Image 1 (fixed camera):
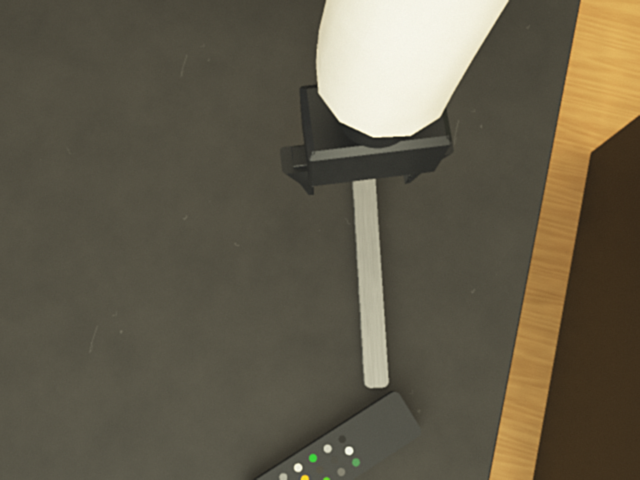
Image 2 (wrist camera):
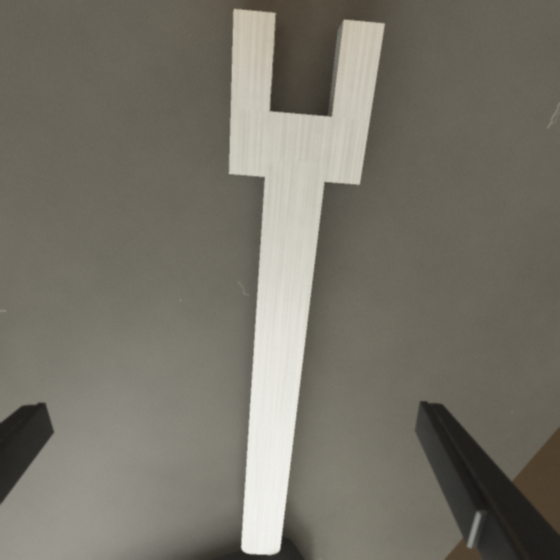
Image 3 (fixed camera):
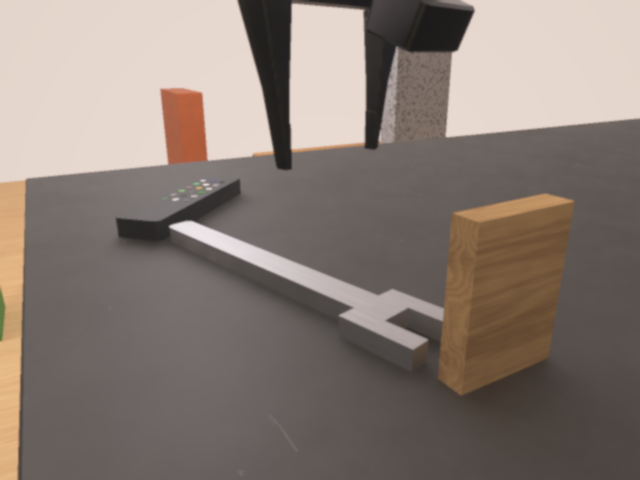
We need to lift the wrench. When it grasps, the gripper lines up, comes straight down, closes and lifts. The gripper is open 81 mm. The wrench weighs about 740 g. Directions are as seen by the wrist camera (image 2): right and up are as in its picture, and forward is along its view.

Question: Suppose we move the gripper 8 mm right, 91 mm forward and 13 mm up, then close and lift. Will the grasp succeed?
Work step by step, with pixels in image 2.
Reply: Open fingertips: [188, 317] and [362, 317]
Their height above the table: 5 mm
Way in: clear.
The fingers overlap it by 8 mm from their tips.
Width at the pads: 23 mm
Once gripped, the pads press on it about 5° from head-on.
Weight: about 740 g
Center of mass: [279, 333], 7 mm horizontally from the middle of where it's gripped
The pads can hold that.
Answer: Yes
